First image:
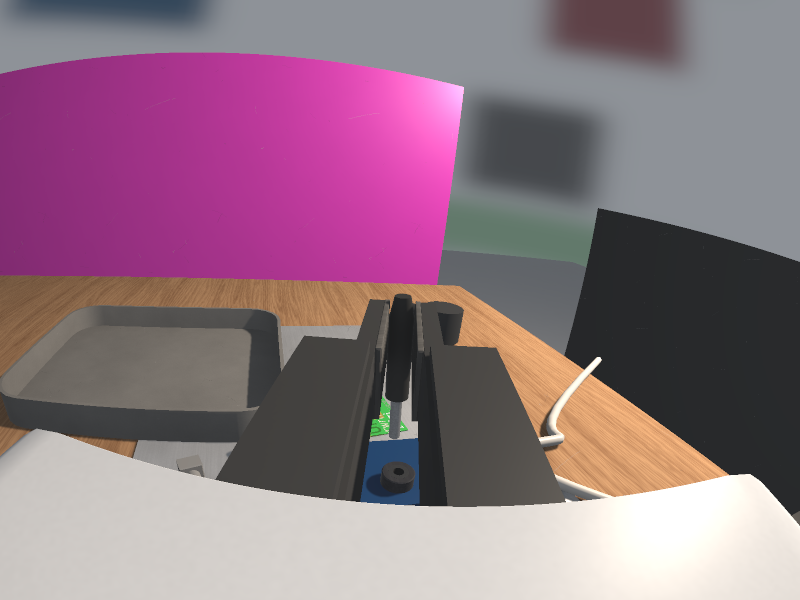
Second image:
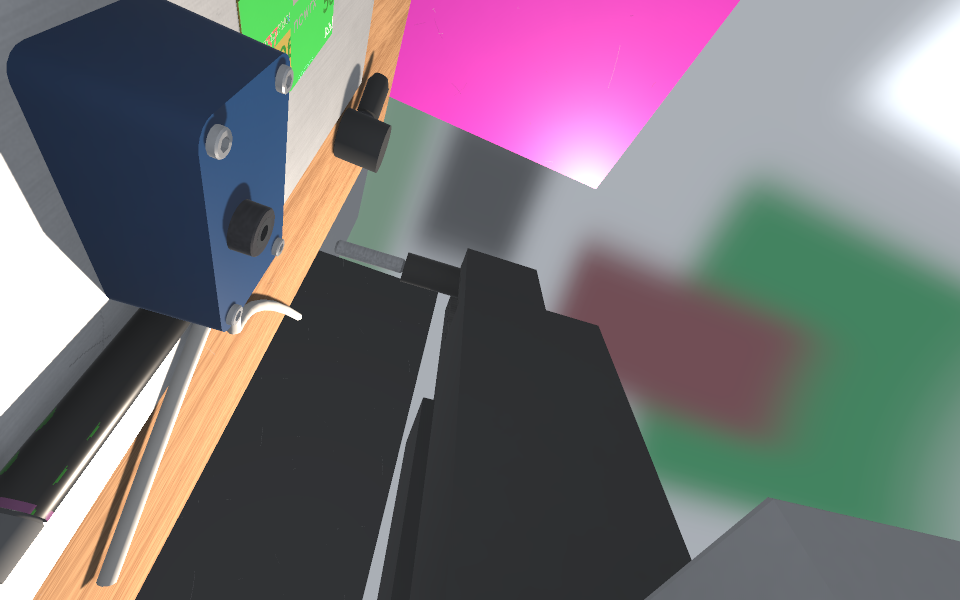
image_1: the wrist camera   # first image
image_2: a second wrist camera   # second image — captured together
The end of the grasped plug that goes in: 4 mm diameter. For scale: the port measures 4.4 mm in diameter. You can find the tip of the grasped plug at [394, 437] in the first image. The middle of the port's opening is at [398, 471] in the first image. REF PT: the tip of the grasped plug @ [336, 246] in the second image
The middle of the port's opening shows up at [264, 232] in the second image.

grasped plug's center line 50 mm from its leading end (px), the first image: [402, 308]
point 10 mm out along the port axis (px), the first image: [401, 452]
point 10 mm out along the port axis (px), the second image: [304, 246]
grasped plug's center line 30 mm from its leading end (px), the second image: [447, 279]
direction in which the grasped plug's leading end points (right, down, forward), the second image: [-0.94, -0.28, -0.19]
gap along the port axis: 18 mm
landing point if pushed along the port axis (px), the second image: [264, 221]
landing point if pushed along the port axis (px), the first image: [389, 471]
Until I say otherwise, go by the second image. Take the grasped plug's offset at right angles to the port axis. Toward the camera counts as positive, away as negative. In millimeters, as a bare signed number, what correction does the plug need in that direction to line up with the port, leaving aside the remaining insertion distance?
-3
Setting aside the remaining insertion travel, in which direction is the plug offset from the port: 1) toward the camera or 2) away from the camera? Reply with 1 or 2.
1
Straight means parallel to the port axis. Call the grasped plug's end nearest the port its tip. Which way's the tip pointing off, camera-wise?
Away from the camera.
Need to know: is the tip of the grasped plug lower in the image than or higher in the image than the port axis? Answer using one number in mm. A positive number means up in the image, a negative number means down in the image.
3
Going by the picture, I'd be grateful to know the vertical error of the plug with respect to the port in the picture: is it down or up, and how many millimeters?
Up, 3 mm
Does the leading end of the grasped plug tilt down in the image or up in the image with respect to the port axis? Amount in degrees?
down, 3°
